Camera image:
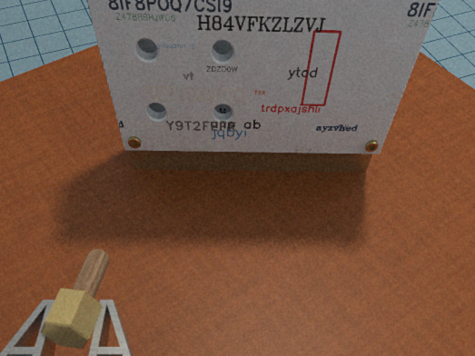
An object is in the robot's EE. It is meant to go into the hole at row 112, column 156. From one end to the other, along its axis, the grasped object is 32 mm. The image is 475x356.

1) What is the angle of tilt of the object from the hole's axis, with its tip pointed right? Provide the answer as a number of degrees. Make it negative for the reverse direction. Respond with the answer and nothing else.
11
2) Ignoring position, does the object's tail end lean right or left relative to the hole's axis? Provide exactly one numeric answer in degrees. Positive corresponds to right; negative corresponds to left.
-11
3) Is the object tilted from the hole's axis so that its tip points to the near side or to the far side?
Far side
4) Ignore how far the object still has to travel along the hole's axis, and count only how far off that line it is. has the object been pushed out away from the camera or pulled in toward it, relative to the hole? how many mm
pulled in toward the camera, 9.9 mm
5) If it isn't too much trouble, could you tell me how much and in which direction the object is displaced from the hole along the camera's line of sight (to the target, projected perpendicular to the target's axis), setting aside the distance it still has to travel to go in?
9.9 mm toward the camera
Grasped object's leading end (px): [101, 251]
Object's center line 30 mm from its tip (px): [66, 332]
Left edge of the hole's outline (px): [147, 109]
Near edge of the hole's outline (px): [158, 104]
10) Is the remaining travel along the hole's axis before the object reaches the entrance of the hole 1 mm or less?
No
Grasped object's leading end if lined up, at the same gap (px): [138, 274]
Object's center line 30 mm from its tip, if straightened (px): [87, 339]
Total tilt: 12°
